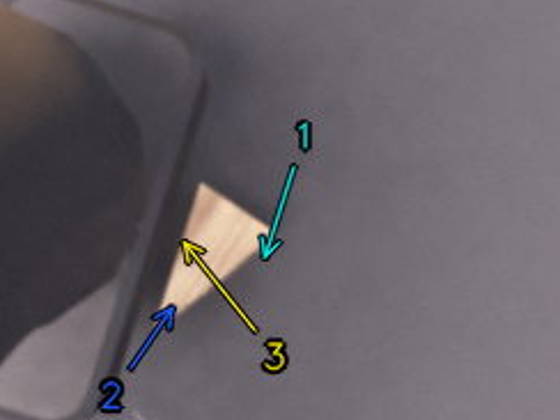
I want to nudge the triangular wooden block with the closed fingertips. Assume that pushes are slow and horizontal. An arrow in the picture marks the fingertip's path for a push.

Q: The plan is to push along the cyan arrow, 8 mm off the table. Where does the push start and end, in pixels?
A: From (294, 166) to (265, 256)

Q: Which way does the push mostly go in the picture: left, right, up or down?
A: down

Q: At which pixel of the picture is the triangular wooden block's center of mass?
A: (211, 250)

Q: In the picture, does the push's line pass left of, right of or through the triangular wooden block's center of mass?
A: Right of it

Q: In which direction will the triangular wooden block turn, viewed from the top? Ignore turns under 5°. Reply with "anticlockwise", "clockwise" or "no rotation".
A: clockwise
